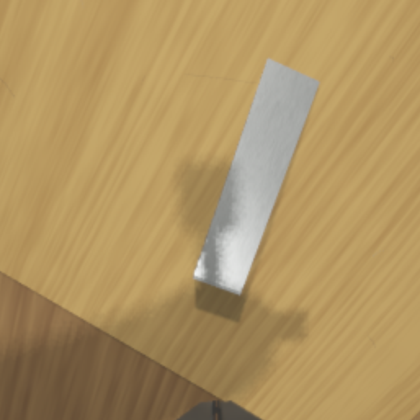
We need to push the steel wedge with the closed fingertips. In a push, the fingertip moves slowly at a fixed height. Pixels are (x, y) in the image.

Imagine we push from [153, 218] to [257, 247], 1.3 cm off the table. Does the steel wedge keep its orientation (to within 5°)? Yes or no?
No

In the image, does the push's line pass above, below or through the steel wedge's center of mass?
Below it

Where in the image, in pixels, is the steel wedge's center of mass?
[242, 211]
